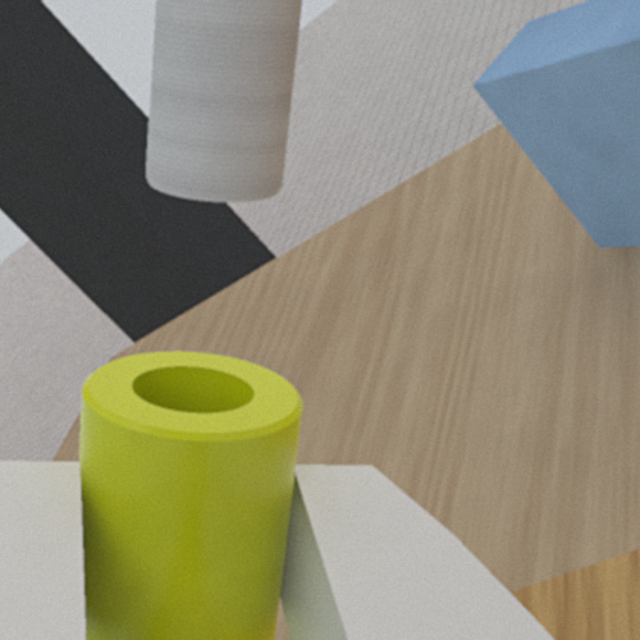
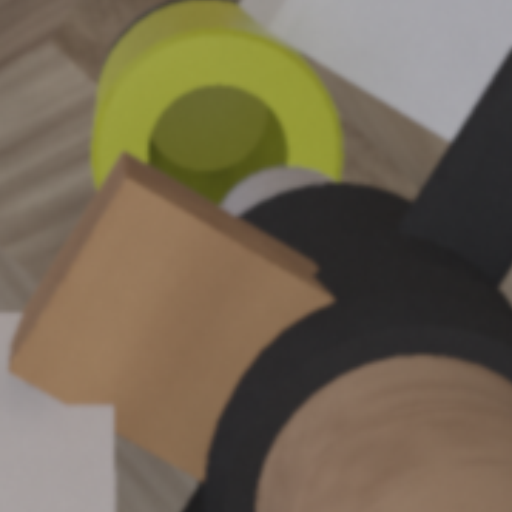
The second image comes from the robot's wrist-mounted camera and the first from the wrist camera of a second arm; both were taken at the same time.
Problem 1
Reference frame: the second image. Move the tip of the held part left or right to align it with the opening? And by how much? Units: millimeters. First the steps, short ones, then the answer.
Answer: Tip at [287, 241], opening at [218, 154]
Gap along the axis ≈ 14.7 mm
Pushed straight in, it lands at [268, 190]
Its miss has a component of 50.1 px right
Scale that way ≈ 16.82 px/mm
Offset = 50.1 / 16.82 = 3.0 mm
=> 3.0 mm left
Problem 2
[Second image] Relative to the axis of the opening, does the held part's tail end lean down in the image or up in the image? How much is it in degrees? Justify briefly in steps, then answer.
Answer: Tip at [287, 241]
30 mm back along its center line: [373, 422]
If it were straight, that would be at [350, 407]
The difference has a component of 16.4 px down in the image
At about 25.82 px/mm, that's 16.4 / 25.82 = 0.6 mm
Its tail end leans asin(0.6 / 30) = 1° that way, so its tip points up in the image
=> 1° down
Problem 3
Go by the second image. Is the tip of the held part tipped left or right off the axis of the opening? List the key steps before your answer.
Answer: Tip at [287, 241]
30 mm back along its center line: [373, 422]
If it were straight, that would be at [350, 407]
The difference has a component of 23.4 px right
At about 26.53 px/mm, that's 23.4 / 26.53 = 0.9 mm
Its tail end leans asin(0.9 / 30) = 2° that way, so its tip points left
=> Left
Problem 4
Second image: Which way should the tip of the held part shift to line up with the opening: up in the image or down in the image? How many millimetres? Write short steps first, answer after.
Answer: Tip at [287, 241], opening at [218, 154]
Gap along the axis ≈ 14.7 mm
Pushed straight in, it lands at [268, 190]
Its miss has a component of 36.4 px down in the image
Scale that way ≈ 16.6 px/mm
Offset = 36.4 / 16.6 = 2.2 mm
=> 2.2 mm up
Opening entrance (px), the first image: [192, 388]
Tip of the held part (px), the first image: [213, 185]
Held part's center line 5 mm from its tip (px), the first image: [220, 100]
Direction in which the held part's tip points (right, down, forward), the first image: [-0.06, 0.92, 0.39]
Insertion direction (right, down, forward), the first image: [-0.06, 0.93, 0.36]
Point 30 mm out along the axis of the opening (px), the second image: [247, 265]
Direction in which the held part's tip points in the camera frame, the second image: [-0.10, -0.16, 0.98]
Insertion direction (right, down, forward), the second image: [-0.07, -0.14, 0.99]
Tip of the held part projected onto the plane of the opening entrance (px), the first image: [195, 410]
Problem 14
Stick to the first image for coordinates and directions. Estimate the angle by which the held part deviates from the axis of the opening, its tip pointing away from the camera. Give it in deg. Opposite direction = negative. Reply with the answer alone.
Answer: 2
